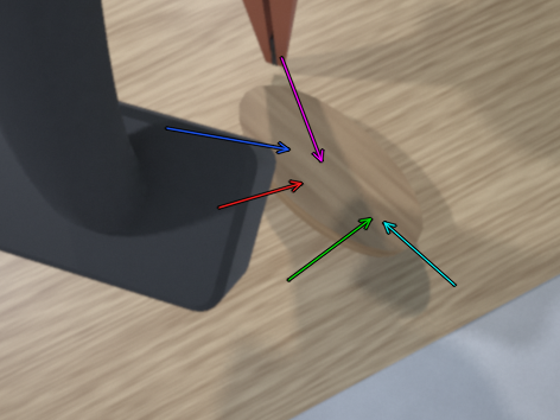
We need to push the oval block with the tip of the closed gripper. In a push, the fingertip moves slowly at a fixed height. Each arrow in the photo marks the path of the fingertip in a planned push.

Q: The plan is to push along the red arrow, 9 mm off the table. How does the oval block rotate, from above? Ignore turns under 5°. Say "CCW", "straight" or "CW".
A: straight
